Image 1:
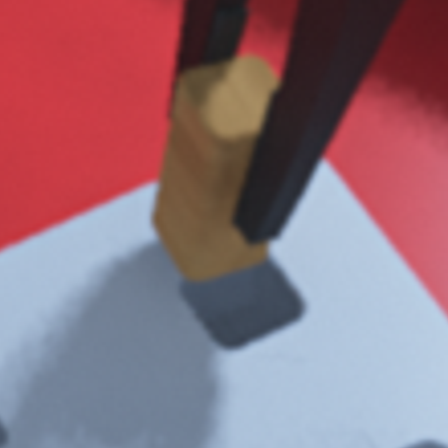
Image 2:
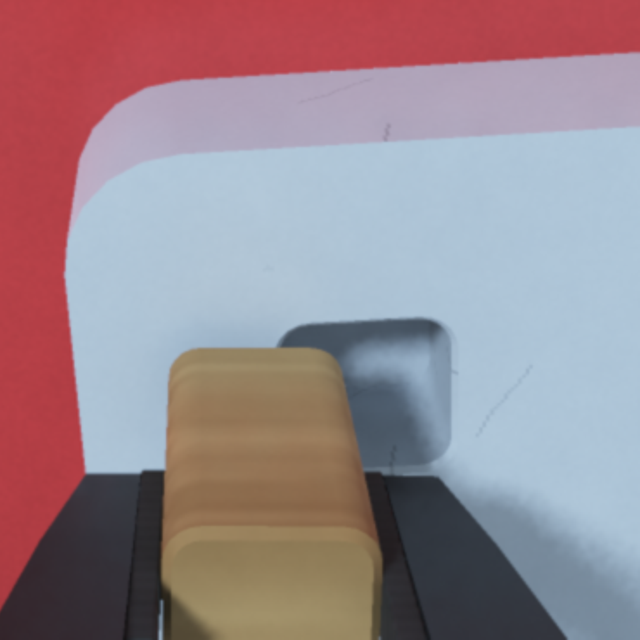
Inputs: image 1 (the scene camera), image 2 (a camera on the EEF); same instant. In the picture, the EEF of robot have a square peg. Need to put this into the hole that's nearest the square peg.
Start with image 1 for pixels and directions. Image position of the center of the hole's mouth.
(242, 297)
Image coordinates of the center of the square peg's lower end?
(208, 239)
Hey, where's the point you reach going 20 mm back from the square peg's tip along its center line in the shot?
(226, 158)
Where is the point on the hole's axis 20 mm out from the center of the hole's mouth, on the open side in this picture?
(247, 222)
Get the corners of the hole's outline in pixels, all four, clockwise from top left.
(174, 282), (259, 242), (311, 312), (225, 354)
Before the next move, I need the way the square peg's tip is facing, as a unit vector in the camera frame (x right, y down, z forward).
[-0.16, 0.79, 0.59]
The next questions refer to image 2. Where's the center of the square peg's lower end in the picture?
(254, 424)
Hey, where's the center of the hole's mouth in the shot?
(367, 399)
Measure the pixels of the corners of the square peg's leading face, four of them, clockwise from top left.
(176, 351), (334, 352), (330, 495), (176, 494)
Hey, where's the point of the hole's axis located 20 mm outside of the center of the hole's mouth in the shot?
(391, 525)
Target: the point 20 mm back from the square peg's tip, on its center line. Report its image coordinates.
(262, 529)
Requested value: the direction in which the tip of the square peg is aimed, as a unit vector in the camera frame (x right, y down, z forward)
[0.00, -0.26, 0.97]
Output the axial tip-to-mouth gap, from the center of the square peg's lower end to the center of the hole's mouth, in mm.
3.0
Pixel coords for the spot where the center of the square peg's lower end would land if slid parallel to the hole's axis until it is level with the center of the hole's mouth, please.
(253, 407)
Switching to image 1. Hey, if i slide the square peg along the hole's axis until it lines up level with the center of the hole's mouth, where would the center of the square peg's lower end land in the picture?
(208, 250)
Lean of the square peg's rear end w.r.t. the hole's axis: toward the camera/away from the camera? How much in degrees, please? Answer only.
4 degrees away
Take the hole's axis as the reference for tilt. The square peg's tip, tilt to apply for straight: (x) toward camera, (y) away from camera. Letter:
y
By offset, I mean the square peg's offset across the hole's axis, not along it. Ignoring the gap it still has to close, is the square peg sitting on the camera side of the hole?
No
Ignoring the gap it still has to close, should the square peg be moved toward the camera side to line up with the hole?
Yes
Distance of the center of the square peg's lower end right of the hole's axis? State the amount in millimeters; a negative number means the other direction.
-6.3
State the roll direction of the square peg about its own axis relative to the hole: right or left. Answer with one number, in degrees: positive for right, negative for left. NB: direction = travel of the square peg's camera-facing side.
-4
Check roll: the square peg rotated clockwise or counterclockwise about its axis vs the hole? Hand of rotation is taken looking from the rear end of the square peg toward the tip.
clockwise
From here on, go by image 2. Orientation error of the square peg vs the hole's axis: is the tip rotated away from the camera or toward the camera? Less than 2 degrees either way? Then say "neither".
away
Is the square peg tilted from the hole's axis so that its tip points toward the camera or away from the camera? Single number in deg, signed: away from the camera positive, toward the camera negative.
8
